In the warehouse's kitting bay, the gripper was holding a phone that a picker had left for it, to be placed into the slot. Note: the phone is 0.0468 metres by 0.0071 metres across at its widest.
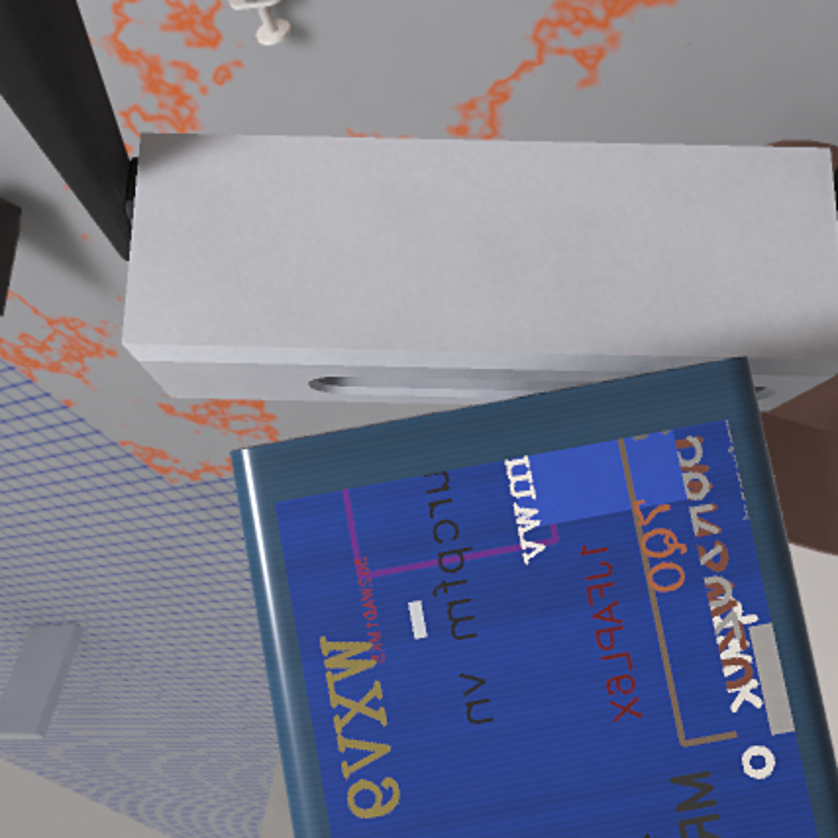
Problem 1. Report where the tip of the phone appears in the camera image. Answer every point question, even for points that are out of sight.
(486, 403)

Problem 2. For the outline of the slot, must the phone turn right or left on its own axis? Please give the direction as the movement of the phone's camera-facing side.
Right

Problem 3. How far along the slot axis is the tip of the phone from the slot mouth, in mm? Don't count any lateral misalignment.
5.0 mm

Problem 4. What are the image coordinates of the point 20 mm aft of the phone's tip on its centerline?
(530, 628)

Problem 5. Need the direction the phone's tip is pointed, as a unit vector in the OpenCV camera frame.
[-0.18, -0.98, 0.11]

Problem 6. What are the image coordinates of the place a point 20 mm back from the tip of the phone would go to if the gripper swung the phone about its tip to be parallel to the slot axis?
(488, 637)

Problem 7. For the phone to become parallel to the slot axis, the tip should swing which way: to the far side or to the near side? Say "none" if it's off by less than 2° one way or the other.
Far side

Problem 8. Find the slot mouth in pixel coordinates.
(540, 390)

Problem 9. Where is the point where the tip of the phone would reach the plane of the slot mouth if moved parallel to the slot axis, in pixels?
(486, 348)

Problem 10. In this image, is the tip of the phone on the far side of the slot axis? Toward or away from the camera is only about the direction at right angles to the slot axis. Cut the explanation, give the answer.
No

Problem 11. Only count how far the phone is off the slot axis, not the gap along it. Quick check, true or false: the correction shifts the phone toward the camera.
False
